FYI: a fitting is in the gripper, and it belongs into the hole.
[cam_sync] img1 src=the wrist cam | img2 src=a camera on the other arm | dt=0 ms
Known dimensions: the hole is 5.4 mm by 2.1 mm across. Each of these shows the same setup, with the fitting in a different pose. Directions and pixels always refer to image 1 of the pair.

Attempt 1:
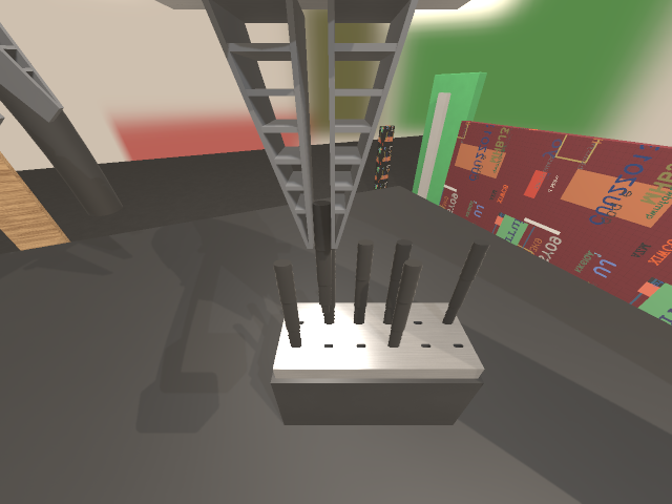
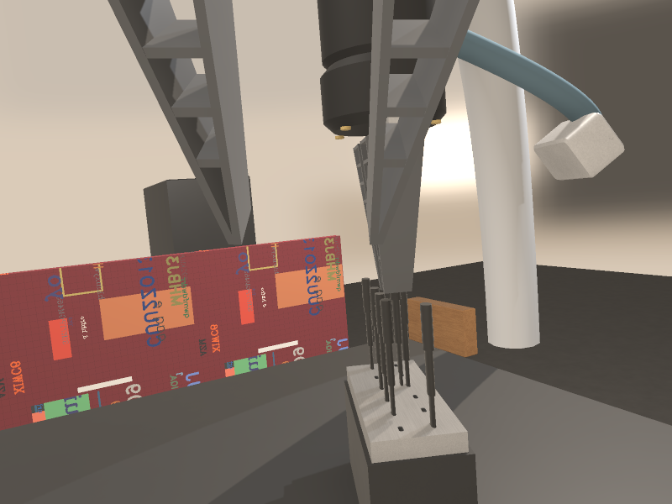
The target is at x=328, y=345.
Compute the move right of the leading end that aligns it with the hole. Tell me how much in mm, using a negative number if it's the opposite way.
+1.0
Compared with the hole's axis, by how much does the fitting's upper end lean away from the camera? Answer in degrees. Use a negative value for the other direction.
0

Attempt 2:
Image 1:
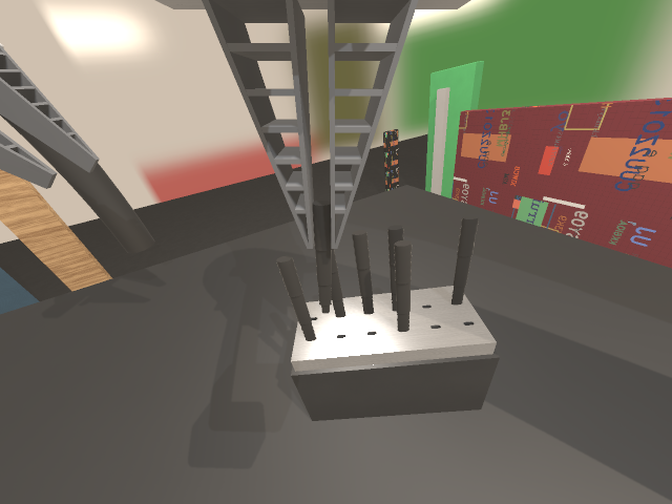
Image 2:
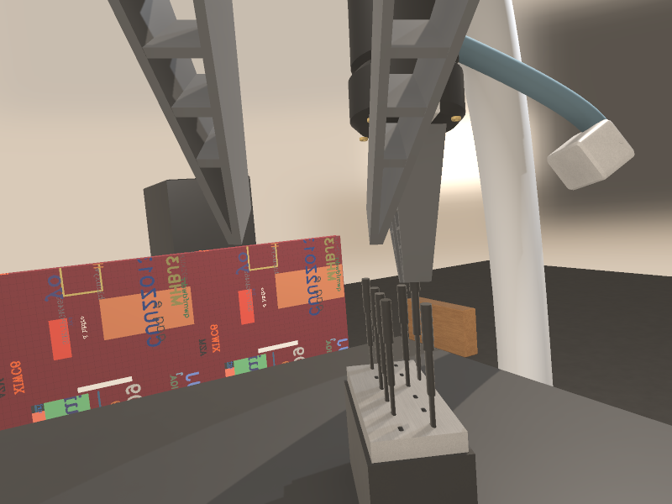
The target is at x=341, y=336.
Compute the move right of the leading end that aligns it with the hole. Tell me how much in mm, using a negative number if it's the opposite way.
+5.7
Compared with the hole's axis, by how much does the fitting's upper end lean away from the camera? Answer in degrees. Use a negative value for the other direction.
-5

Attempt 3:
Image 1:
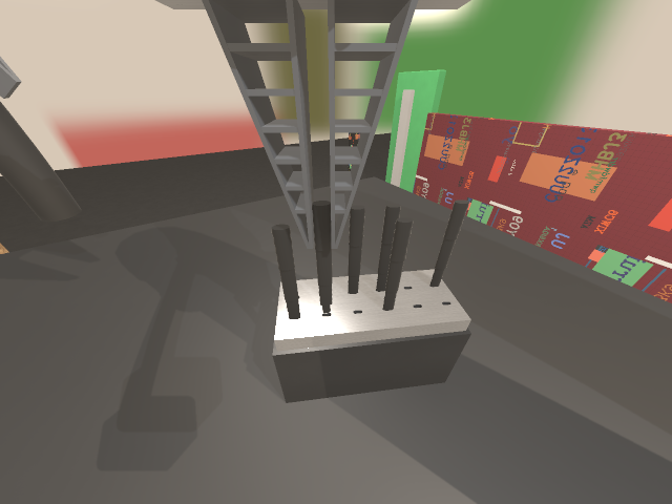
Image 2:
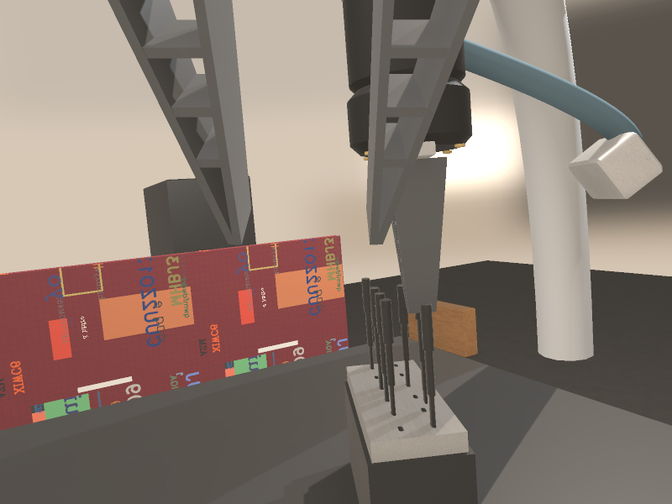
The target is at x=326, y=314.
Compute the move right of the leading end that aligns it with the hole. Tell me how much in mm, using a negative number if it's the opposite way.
0.0
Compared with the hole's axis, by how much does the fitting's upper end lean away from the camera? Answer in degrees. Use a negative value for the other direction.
0

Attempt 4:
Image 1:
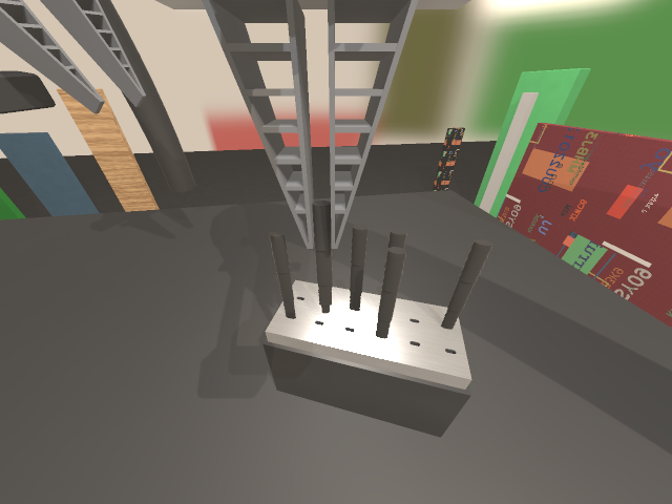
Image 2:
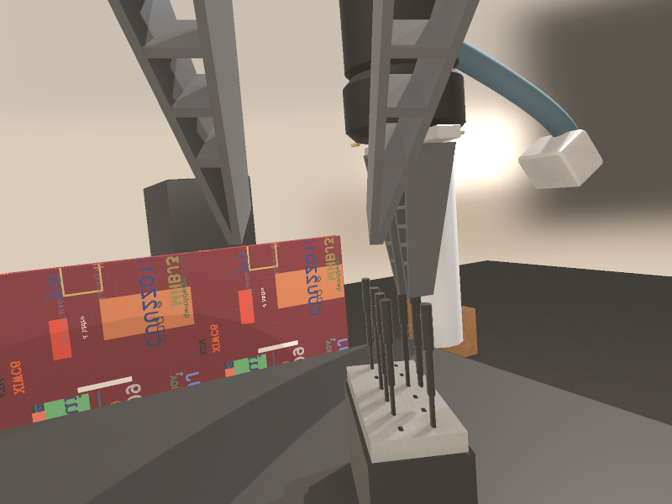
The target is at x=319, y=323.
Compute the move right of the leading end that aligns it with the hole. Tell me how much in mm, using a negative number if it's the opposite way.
-4.2
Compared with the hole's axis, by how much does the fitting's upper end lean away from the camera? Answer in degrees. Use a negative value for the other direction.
0
